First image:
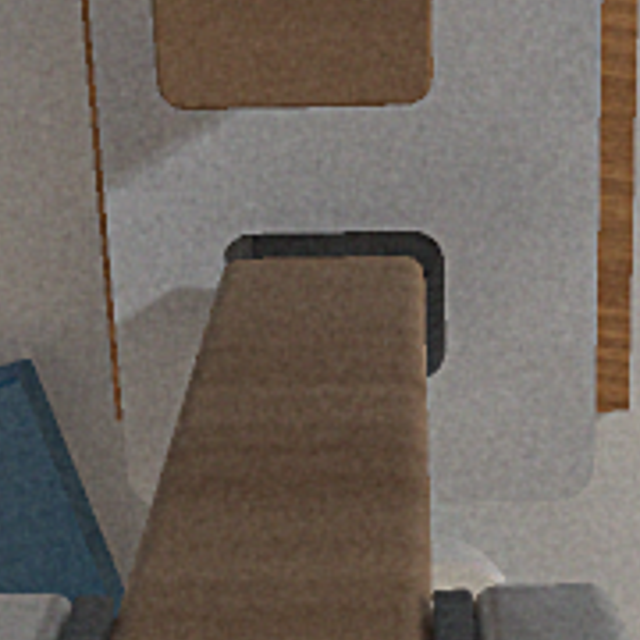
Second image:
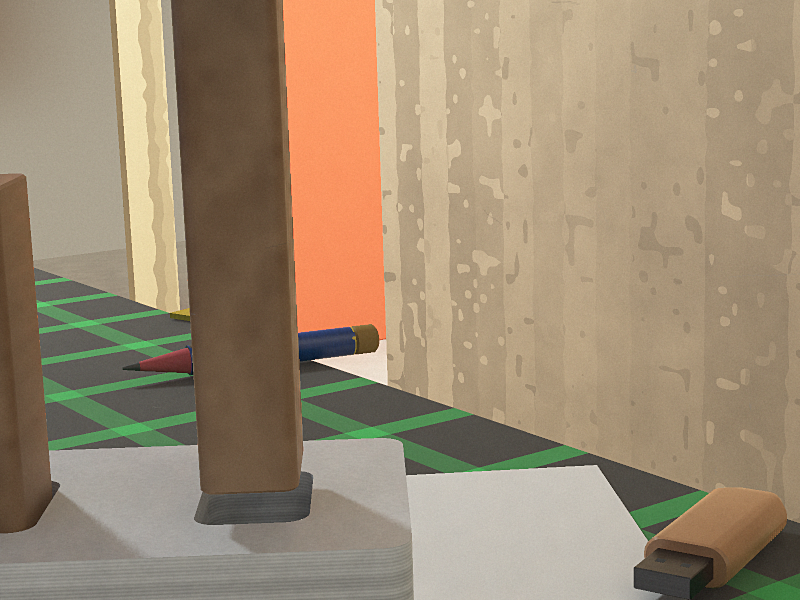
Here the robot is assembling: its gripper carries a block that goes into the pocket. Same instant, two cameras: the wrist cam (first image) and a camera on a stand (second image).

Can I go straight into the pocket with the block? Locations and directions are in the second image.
Yes. It's lined up and straight, so push it straight in.
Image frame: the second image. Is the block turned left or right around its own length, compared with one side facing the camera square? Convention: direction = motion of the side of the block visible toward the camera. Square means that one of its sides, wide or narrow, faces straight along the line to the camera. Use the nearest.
left
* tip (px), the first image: (324, 321)
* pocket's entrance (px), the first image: (334, 308)
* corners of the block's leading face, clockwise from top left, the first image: (220, 258), (423, 254), (425, 383), (227, 387)
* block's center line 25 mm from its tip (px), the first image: (311, 419)
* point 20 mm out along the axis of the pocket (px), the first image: (326, 381)
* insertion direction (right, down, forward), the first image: [0.01, -0.36, 0.93]
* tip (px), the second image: (254, 471)
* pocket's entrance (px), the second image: (256, 496)
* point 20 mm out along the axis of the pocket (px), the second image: (248, 356)
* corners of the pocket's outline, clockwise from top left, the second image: (208, 474), (314, 470), (309, 521), (191, 526)
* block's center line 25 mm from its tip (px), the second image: (244, 293)
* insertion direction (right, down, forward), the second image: [0.03, 0.98, 0.20]
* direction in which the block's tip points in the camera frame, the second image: [0.03, 0.98, 0.20]
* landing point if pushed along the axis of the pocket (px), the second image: (255, 498)
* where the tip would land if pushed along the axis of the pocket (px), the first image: (325, 308)
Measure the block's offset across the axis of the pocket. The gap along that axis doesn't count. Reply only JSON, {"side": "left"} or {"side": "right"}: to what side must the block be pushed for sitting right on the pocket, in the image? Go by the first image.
{"side": "right"}
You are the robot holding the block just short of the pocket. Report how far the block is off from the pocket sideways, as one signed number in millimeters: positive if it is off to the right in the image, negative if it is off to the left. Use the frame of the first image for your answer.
-0.8 mm
